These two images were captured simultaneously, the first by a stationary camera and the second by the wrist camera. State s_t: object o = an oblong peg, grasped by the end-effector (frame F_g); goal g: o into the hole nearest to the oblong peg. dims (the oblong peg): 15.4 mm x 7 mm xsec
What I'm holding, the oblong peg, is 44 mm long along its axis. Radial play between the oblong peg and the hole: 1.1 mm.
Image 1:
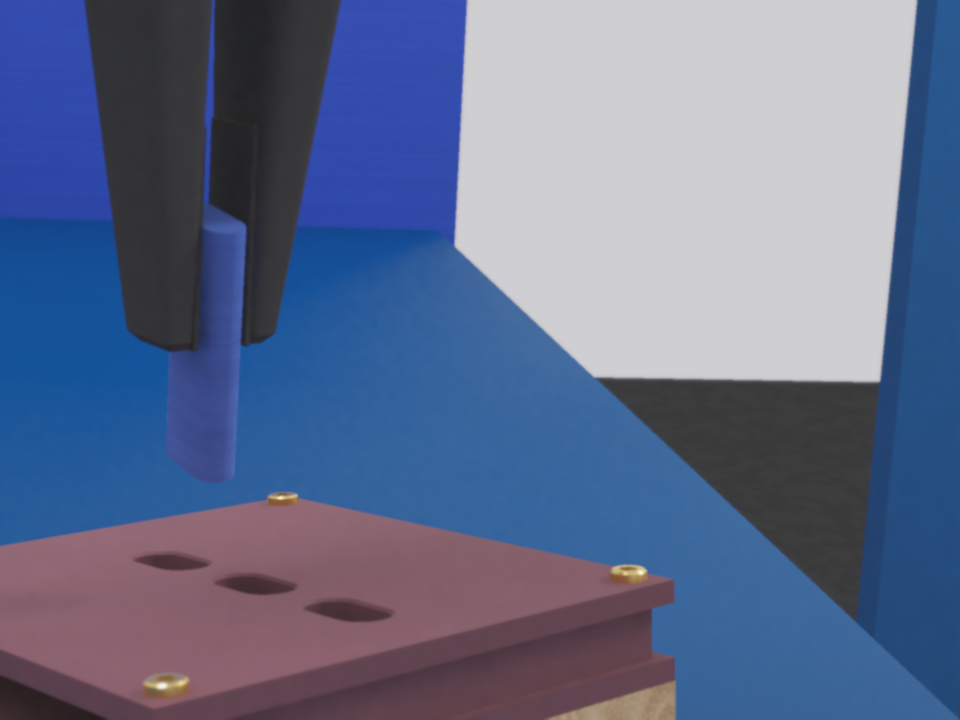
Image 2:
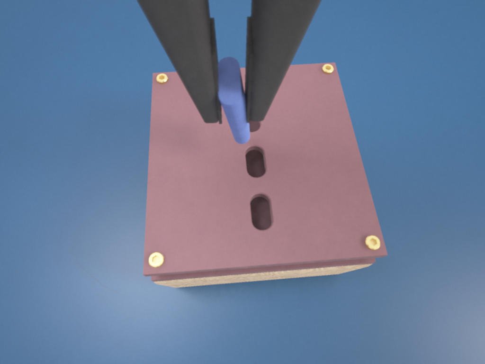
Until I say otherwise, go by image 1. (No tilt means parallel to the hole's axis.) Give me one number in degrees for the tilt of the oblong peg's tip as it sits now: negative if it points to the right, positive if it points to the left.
+4°
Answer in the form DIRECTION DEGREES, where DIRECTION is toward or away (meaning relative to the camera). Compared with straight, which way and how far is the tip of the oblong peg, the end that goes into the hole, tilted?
away 17
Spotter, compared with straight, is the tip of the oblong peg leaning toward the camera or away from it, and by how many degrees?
Away from the camera, 17°
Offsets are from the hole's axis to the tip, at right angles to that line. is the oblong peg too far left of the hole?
yes
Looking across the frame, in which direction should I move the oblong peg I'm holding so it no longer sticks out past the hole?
To the right.
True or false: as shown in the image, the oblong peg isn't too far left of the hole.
False
